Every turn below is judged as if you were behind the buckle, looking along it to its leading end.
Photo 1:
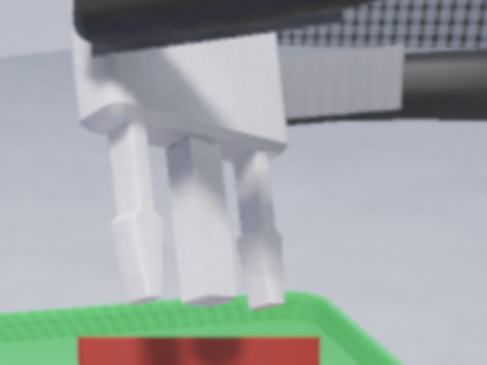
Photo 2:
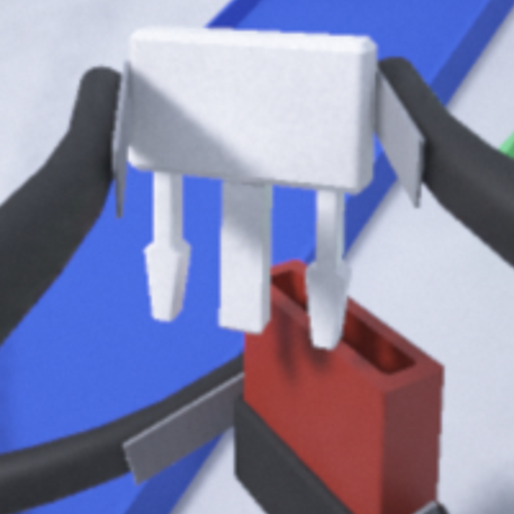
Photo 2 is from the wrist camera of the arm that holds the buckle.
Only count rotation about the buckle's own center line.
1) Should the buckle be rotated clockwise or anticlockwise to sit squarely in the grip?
anticlockwise

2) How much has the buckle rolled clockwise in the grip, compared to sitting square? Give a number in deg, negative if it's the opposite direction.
+21
